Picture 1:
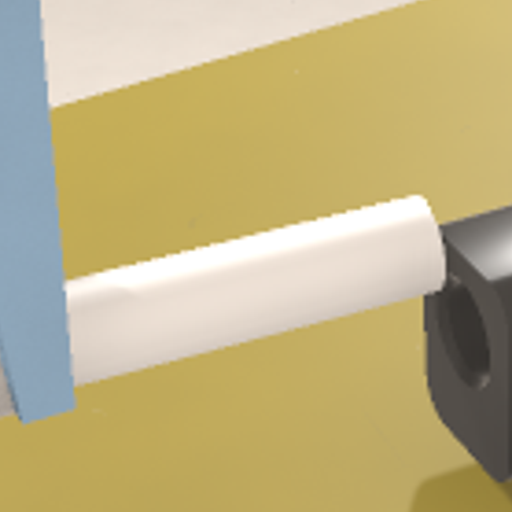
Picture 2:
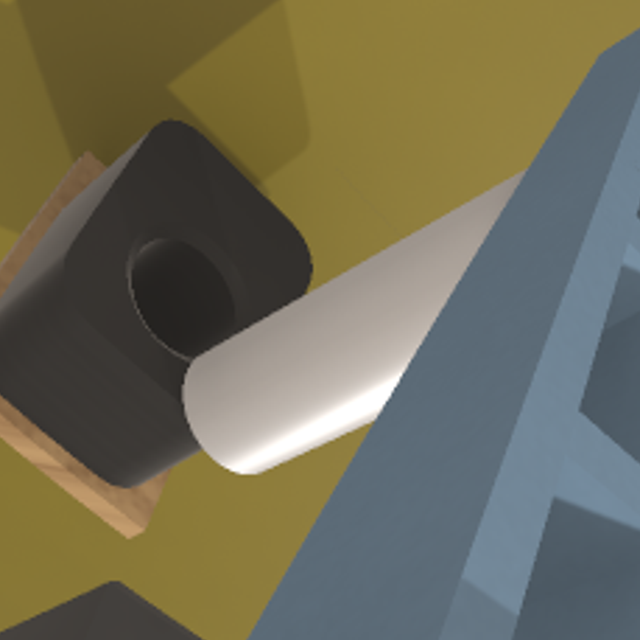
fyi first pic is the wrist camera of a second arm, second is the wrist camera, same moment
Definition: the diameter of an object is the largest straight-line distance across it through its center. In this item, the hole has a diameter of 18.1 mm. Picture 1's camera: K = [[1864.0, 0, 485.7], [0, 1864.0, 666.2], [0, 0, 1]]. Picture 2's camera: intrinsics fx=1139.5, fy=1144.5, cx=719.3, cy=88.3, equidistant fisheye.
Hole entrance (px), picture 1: x=462, y=332
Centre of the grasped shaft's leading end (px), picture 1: x=425, y=243
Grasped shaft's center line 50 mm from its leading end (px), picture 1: x=164, y=310
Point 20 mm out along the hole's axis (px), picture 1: x=363, y=362
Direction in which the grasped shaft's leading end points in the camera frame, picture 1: [0.90, -0.30, 0.31]
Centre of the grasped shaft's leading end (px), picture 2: x=234, y=411
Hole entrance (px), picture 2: x=191, y=292
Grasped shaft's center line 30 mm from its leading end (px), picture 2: x=390, y=331
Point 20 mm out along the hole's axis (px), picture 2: x=280, y=229
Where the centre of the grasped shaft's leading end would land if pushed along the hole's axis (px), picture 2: x=232, y=413
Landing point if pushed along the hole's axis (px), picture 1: x=428, y=243
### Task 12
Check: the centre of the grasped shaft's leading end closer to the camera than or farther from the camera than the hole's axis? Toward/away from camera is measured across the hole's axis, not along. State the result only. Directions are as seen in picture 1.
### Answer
Farther
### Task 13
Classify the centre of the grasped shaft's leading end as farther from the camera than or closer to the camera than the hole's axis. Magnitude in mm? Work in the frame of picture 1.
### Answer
Farther, 4 mm
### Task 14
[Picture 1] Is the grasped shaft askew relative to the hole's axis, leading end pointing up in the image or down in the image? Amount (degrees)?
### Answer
Down, 1 deg
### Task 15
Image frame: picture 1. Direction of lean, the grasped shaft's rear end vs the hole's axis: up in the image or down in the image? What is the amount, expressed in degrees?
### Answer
Up, 1 deg
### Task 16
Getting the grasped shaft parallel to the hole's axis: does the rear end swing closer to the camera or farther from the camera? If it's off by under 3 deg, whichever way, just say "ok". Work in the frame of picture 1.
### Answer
ok
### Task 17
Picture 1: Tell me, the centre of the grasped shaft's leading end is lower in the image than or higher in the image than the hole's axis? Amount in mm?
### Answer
Higher, 17 mm
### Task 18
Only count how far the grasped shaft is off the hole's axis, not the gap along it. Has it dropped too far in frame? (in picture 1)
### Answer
No
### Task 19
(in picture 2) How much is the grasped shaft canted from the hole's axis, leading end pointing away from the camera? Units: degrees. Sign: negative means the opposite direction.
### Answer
-1
